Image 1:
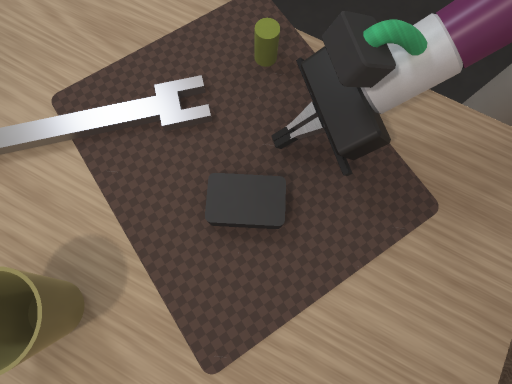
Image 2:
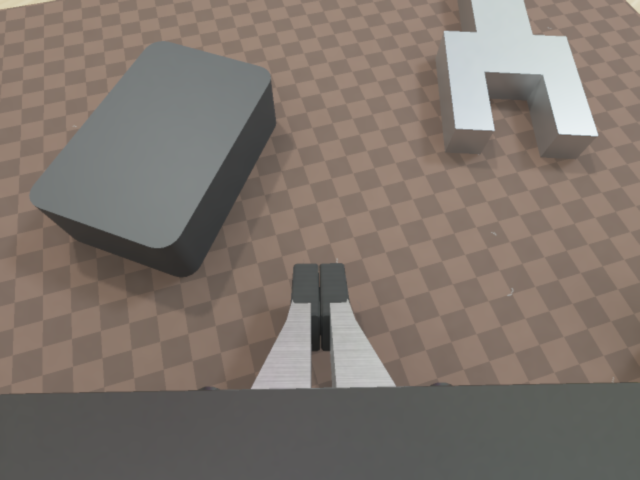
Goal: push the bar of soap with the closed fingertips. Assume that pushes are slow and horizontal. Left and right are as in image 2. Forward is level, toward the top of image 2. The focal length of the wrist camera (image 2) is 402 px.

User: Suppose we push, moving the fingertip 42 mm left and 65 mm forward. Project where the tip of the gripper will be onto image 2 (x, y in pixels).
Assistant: [206, 115]

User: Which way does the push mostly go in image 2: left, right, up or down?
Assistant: up

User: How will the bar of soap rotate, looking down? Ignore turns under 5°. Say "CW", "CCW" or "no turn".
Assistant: CCW

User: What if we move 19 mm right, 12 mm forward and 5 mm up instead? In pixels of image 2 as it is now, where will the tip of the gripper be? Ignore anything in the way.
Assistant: [381, 237]
